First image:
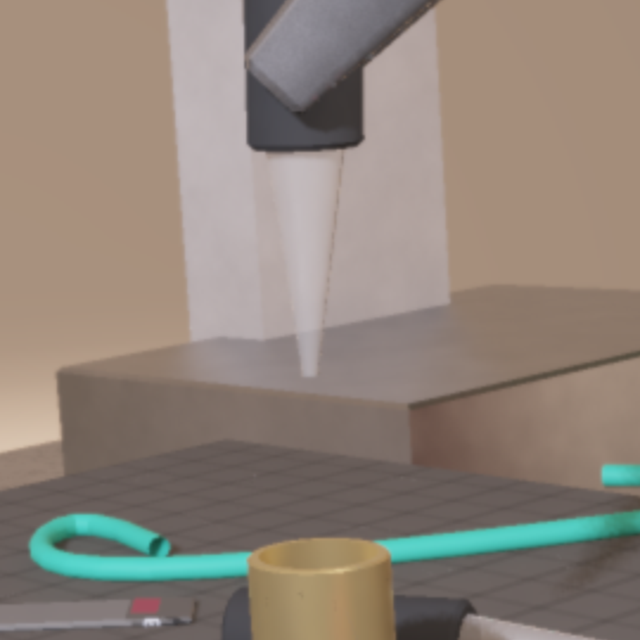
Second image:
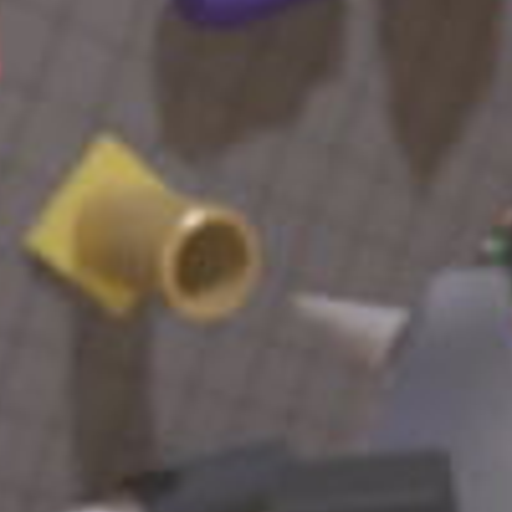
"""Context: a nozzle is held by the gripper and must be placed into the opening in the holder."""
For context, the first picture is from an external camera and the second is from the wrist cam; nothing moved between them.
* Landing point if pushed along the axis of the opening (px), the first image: (321, 552)
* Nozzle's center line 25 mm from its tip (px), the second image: (386, 338)

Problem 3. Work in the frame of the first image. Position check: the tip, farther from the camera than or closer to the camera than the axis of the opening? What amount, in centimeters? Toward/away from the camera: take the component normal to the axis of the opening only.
Farther, 0.09 cm
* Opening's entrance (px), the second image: (212, 265)
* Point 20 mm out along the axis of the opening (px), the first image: (310, 426)
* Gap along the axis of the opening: 2.78 cm
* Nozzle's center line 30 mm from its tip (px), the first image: (306, 178)
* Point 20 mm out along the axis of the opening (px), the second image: (273, 287)
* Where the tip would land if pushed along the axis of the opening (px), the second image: (211, 270)

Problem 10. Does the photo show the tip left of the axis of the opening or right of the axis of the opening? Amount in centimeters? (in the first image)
Right, 0.05 cm
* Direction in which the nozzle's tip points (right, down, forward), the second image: [-0.64, -0.22, 0.74]

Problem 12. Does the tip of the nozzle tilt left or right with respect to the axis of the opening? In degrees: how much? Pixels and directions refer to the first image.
Left, 2 deg
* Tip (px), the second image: (298, 302)
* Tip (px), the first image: (310, 375)
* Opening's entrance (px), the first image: (318, 554)

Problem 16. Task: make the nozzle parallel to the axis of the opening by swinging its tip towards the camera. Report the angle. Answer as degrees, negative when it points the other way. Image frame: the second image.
+2

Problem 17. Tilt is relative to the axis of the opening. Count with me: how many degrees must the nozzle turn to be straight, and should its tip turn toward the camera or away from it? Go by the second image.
2 degrees, toward the camera.
